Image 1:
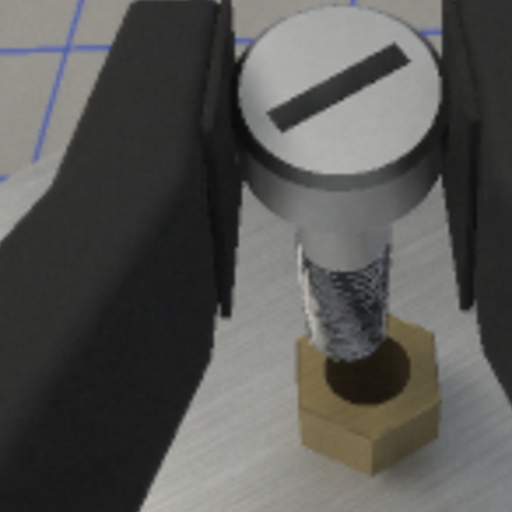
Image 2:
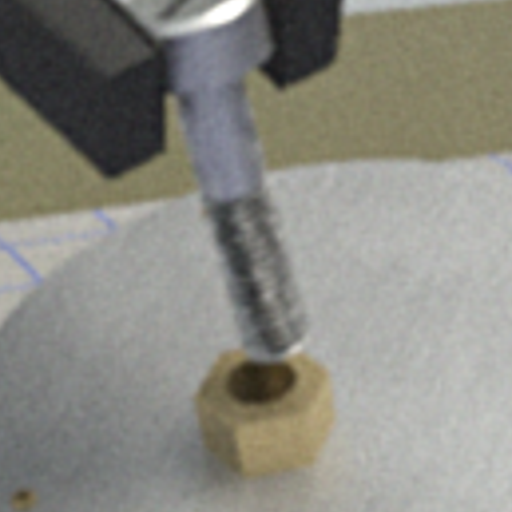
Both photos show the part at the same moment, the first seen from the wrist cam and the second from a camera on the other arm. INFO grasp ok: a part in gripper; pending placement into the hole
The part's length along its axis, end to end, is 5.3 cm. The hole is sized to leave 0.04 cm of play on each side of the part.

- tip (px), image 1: [346, 325]
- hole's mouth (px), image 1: [367, 368]
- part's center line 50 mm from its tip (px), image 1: [340, 105]
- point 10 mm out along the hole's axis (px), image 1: [367, 326]
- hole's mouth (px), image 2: [260, 380]
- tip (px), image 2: [277, 342]
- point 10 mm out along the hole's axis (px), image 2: [251, 327]
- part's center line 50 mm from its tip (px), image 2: [189, 18]
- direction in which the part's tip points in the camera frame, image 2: [0.23, 0.82, 0.52]
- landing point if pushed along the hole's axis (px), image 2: [283, 379]
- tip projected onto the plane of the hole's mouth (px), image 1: [347, 354]
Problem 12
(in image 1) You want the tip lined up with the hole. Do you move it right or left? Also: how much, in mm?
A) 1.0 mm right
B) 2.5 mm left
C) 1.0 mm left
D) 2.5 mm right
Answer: D
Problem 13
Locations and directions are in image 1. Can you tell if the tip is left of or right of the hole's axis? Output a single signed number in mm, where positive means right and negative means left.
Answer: -2.5
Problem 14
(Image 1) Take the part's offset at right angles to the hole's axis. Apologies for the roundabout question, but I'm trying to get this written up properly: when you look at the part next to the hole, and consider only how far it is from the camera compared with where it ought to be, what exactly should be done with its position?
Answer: Move it closer to the camera
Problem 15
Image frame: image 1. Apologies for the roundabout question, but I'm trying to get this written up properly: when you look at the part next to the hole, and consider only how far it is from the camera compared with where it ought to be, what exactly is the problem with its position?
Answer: It's too far from the camera
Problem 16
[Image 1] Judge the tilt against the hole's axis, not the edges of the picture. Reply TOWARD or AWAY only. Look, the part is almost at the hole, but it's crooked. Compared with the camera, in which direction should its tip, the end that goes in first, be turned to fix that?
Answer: TOWARD
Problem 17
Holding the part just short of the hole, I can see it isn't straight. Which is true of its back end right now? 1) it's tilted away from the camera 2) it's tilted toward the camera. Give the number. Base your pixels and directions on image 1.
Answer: 2
